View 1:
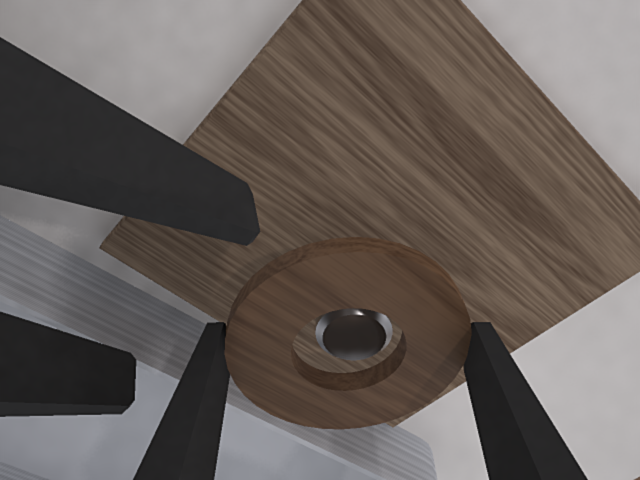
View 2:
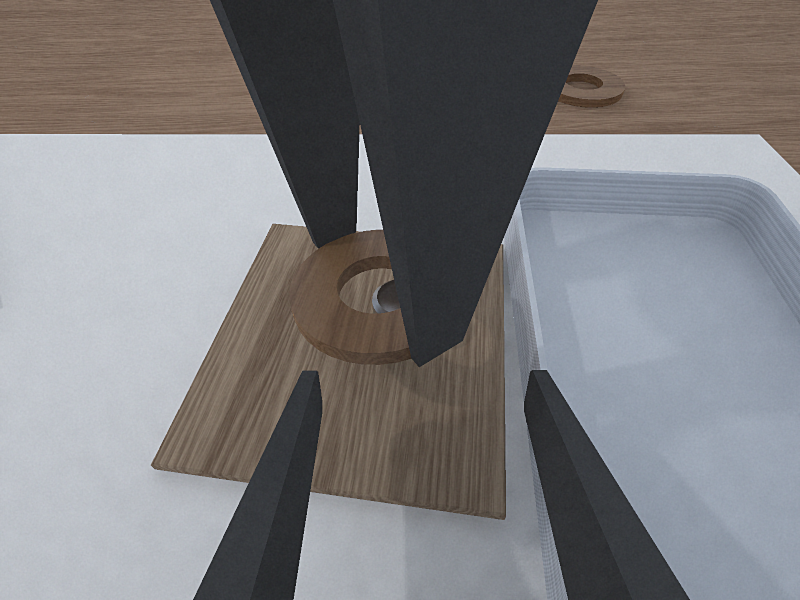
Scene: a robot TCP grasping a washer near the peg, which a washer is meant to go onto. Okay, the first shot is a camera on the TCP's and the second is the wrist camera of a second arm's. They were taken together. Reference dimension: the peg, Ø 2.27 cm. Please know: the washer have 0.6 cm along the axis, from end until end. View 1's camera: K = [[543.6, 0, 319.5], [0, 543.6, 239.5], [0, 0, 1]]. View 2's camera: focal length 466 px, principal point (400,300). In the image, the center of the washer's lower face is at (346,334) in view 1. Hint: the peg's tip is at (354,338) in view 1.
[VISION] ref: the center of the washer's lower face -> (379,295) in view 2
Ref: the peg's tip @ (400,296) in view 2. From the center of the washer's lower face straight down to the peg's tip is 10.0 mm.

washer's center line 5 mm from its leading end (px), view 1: (348,348)
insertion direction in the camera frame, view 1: [0.01, -0.57, 0.82]
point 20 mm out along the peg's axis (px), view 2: (400,258)
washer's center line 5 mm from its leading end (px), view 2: (378,285)
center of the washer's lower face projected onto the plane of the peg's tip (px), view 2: (380,313)
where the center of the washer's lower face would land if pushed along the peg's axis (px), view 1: (345,309)

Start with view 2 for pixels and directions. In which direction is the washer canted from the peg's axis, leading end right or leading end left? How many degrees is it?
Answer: 2.2° right

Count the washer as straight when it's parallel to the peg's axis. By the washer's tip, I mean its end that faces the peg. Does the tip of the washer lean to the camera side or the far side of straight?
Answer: It leans to the camera side, by 3.0°.

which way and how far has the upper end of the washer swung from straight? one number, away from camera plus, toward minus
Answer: +3.0°

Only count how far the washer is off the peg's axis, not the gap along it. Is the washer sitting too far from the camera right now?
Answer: No

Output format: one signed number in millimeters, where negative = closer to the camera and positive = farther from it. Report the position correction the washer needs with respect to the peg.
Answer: 8.5

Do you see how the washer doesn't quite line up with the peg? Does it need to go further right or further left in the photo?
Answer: It needs to go further right.

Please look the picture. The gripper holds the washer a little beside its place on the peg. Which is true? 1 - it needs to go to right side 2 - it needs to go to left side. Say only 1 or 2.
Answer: 1
